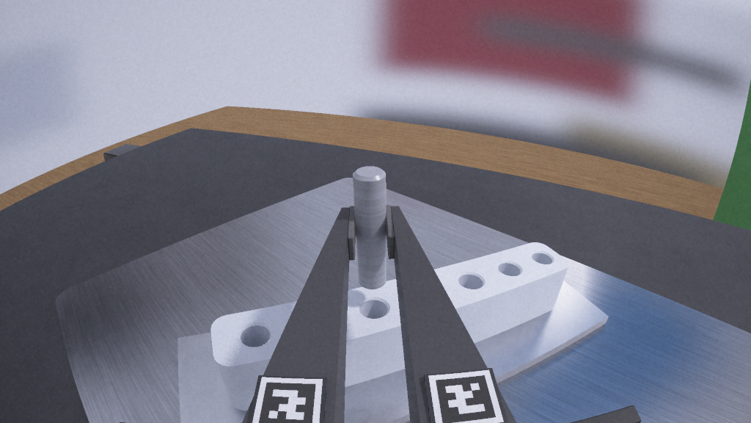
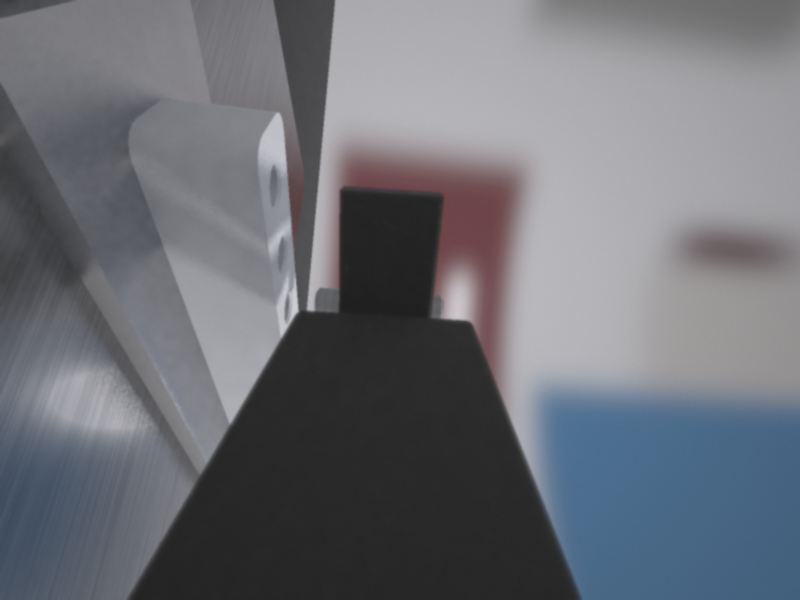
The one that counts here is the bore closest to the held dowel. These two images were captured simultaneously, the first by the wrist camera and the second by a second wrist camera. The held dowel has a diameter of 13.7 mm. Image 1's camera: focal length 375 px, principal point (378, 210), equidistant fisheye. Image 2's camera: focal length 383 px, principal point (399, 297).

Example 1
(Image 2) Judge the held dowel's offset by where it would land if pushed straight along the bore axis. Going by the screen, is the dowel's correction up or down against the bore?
The correction is down on the screen.
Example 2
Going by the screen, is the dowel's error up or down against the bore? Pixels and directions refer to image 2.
The error is up on the screen.
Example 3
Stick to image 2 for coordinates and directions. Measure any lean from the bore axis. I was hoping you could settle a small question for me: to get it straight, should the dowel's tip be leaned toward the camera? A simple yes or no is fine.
Yes
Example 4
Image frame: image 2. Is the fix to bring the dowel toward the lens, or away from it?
Toward the lens, 5 mm.
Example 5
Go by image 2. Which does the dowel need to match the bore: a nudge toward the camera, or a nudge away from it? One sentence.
It needs a nudge toward the camera.
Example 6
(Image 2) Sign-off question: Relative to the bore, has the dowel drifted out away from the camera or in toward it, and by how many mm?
Out away from the camera, 5 mm
